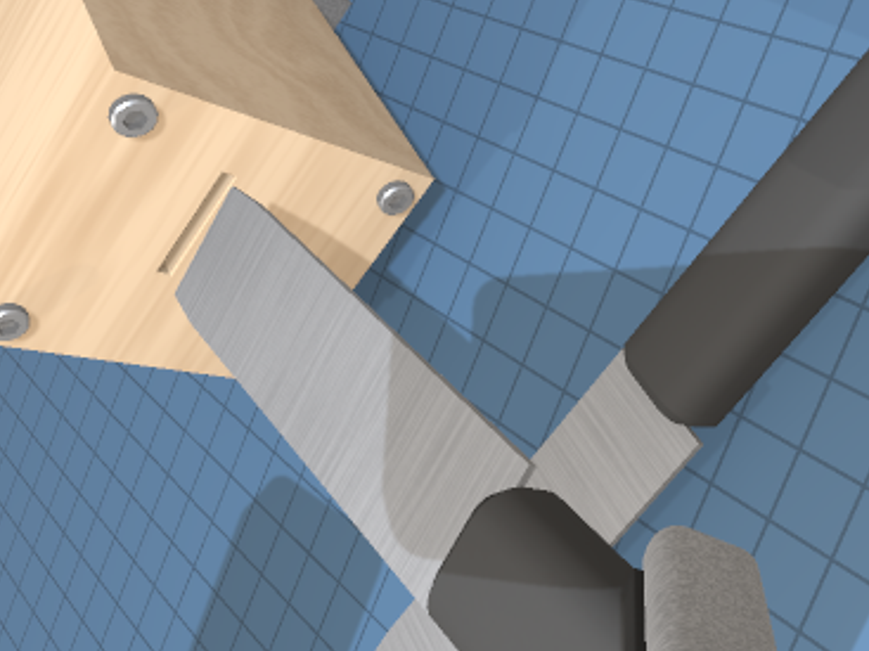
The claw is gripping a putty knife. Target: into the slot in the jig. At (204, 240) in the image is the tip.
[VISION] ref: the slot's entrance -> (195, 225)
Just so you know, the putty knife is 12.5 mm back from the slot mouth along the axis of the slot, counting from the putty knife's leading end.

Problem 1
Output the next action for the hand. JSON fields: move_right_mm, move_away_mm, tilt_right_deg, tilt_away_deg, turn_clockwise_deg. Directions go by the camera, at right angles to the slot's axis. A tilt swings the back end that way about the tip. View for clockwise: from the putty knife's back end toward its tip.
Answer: {"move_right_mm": -0.2, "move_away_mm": 8.2, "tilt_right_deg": -10, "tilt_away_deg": 10, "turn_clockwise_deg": -3}
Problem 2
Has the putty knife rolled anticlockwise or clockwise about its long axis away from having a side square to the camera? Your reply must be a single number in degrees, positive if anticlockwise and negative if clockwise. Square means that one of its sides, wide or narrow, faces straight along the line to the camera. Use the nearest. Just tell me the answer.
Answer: 26
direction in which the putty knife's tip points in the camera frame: [-0.62, -0.44, 0.65]
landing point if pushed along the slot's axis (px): (180, 189)
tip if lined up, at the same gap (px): (219, 276)
